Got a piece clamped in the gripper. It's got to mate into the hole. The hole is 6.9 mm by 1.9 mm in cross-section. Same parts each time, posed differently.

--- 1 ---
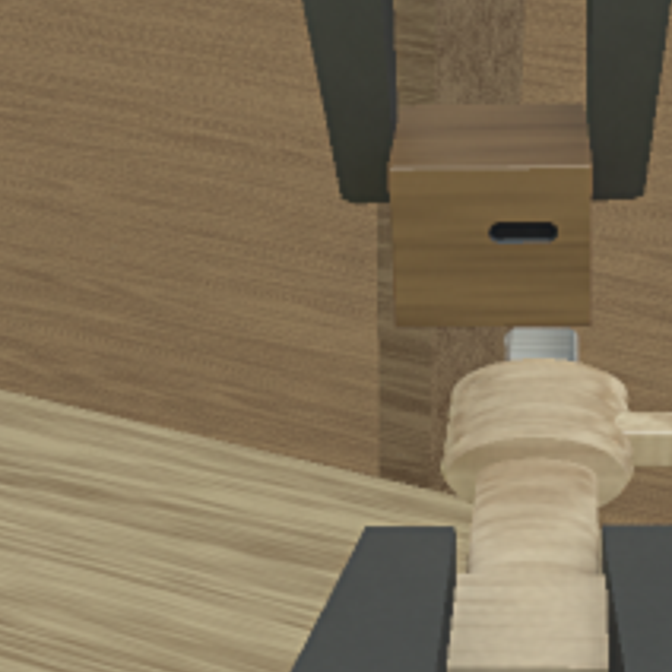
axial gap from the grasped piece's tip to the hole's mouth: 26.2 mm

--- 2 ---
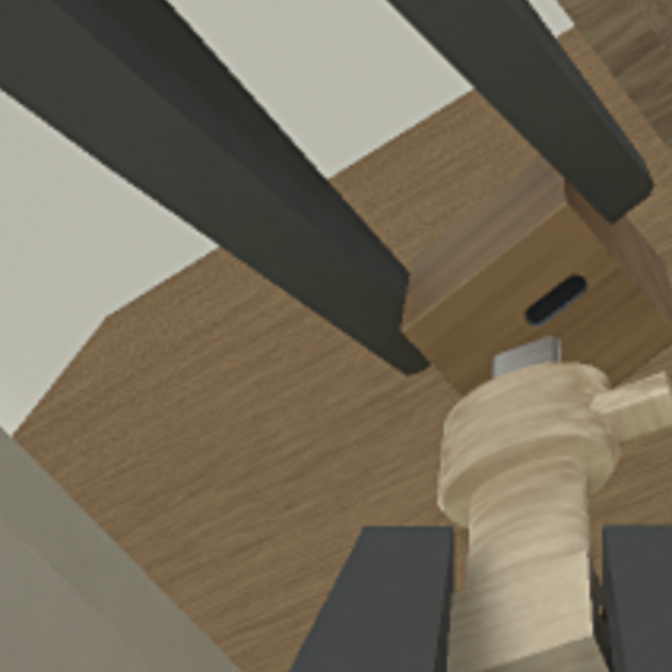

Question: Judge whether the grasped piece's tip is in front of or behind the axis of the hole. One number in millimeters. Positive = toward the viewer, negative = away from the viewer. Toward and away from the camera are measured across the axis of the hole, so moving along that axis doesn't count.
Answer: 0.0
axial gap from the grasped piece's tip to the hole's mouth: 12.9 mm

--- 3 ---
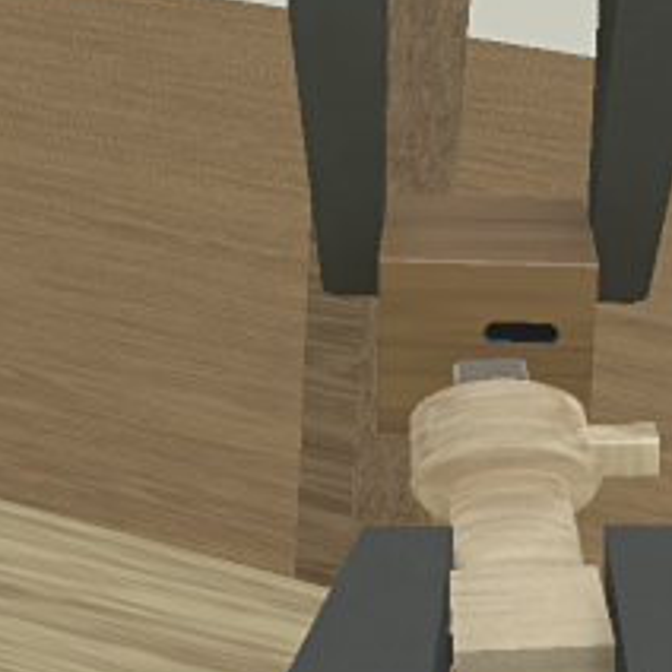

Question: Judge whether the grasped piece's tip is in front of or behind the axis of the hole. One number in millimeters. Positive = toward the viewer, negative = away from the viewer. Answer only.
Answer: 0.9
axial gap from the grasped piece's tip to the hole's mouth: 10.1 mm

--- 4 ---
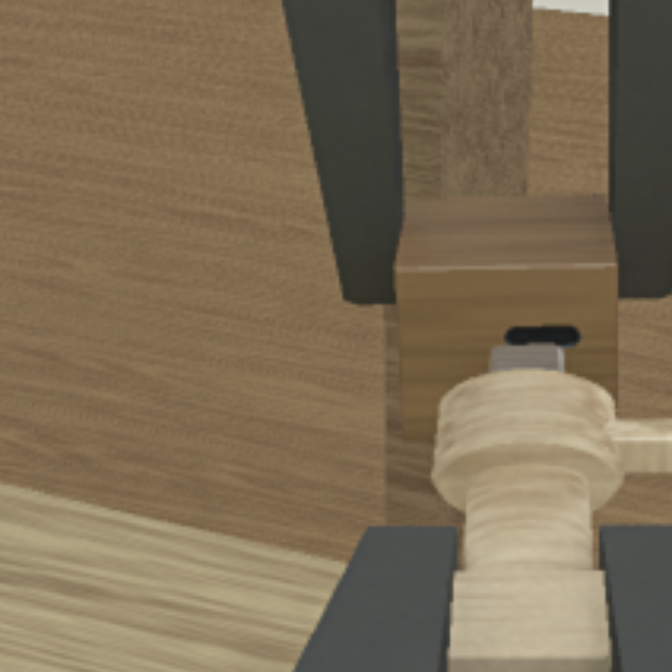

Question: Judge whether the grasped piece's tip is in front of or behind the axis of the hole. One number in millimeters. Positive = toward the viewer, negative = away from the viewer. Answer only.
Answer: 1.7
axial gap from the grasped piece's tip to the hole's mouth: 7.8 mm
